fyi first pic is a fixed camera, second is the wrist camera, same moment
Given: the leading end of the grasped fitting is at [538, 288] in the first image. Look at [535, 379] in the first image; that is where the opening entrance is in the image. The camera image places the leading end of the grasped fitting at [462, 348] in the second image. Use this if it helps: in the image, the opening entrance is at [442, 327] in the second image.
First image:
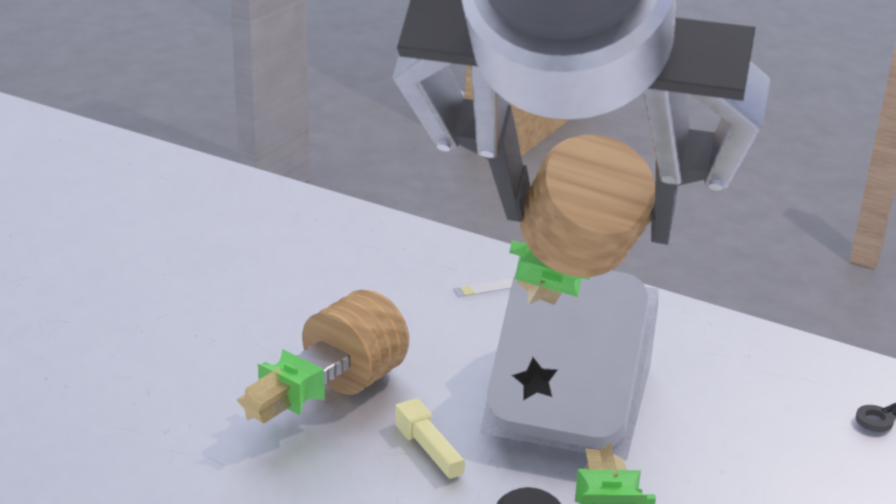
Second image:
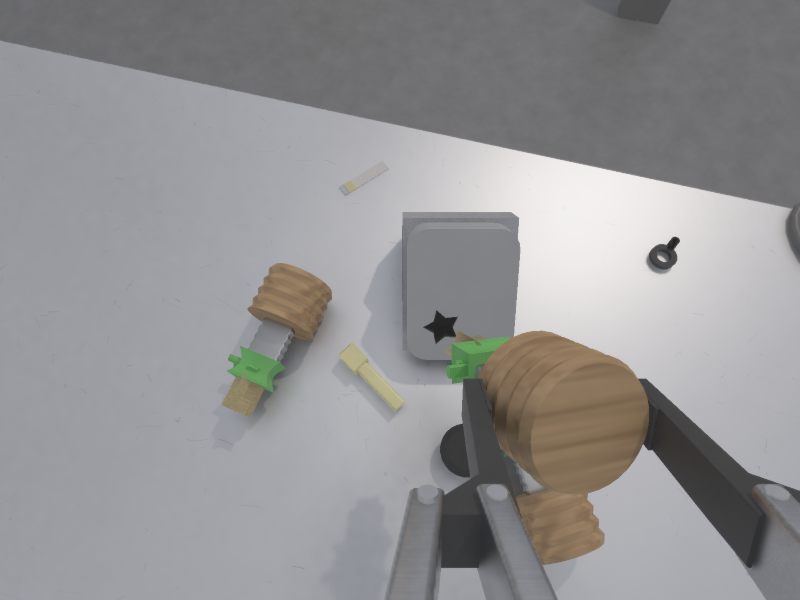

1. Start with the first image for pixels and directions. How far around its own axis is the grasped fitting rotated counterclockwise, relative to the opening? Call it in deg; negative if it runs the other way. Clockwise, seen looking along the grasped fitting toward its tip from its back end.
1
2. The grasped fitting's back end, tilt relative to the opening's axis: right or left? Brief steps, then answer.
Tip at [538, 288]
50 mm back along its center line: [570, 234]
If it were straight, that would be at [528, 240]
The difference has a component of 42.8 px right
At about 2.62 px/mm, that's 42.8 / 2.62 = 16.3 mm
Its back end leans asin(16.3 / 50) = 19° that way, so its tip points left
=> Right
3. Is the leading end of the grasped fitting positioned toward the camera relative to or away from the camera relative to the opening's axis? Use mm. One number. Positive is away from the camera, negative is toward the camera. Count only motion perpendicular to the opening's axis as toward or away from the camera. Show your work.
The first image: tip at [538, 288], opening at [535, 379]
The second image: tip at [462, 348], opening at [442, 327]
Let g be the gap along the axis, d the offset away from the first image's camera, and s the offset to the right in the first image
s ≈ 10.3 mm
In the first image it looks 36.3 mm out along the axis: 0.31 g + 0.95 d - 0.03 s = 36.3
In the second image it looks 11.3 mm out along the axis: 0.37 g - 0.91 d - 0.18 s = 11.3
Solving: g = 72.3 mm, d = 14.9 mm
=> 14.9
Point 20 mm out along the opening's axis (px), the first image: [532, 366]
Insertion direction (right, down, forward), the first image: [0.14, 0.39, 0.91]
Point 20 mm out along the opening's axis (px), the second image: [444, 340]
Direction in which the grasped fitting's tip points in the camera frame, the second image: [-0.30, -0.17, 0.94]
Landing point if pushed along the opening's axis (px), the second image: [448, 299]
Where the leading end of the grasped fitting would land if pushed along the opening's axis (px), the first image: [550, 345]
